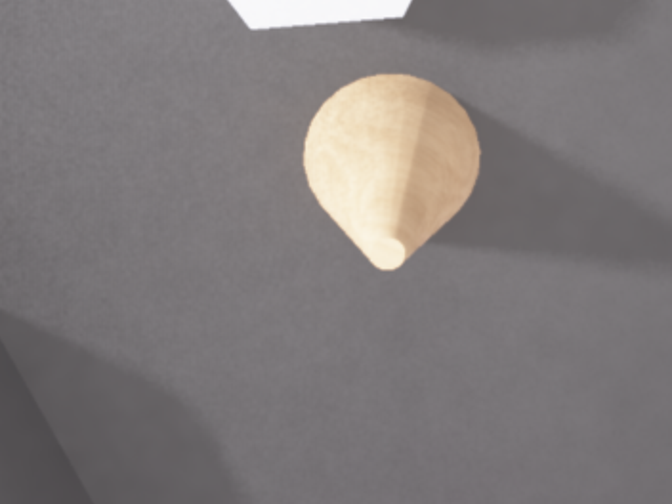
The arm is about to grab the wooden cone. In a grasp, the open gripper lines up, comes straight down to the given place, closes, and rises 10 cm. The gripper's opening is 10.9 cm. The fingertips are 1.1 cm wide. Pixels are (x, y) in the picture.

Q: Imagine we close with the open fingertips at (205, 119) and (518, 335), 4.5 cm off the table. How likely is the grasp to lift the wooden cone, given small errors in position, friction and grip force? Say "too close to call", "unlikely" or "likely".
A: too close to call
